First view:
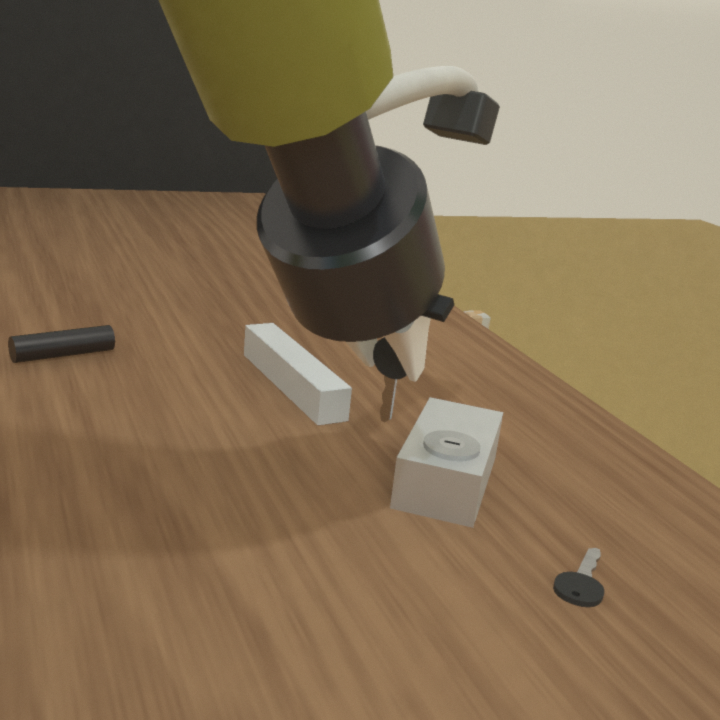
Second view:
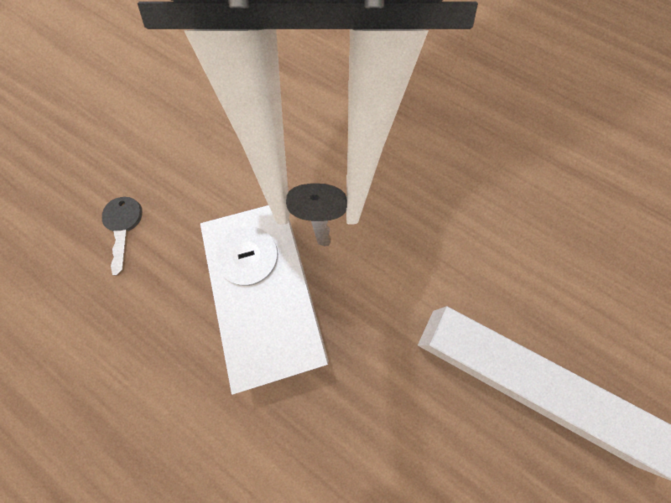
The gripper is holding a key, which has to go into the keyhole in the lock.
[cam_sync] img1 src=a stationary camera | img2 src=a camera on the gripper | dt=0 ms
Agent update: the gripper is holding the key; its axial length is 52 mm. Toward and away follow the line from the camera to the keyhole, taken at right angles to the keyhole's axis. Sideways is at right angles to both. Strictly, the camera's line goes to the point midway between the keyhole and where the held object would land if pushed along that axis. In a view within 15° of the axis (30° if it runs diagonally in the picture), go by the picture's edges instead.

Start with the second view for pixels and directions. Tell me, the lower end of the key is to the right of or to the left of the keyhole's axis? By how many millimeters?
38.6 mm right
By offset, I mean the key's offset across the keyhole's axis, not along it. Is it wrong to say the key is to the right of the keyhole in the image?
No
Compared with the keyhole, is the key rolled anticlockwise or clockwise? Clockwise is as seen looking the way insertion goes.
Clockwise
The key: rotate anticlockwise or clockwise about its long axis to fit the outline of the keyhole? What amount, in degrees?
17° anticlockwise
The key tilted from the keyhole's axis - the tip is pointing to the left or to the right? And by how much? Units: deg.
1° right
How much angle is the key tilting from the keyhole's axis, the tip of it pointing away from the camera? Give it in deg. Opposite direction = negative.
-6
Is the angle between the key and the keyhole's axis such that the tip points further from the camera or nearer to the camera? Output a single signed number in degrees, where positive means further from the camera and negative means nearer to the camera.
-6
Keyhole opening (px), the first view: (452, 442)
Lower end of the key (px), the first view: (383, 421)
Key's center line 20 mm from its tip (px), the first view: (388, 390)
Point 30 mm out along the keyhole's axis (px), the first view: (460, 392)
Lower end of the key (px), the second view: (326, 244)
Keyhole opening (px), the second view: (246, 254)
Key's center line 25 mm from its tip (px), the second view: (321, 221)
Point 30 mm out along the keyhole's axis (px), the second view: (226, 234)
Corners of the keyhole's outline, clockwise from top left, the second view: (237, 254), (254, 249), (255, 254), (238, 259)
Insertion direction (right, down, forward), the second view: [0.00, 0.29, 0.96]
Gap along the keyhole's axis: 1.2 mm
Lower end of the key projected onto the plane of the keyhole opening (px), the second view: (326, 245)
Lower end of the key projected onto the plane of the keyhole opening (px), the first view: (383, 422)
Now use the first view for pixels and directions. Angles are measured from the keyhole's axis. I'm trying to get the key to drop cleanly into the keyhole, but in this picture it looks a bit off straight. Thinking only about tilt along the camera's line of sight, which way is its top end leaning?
Toward the camera
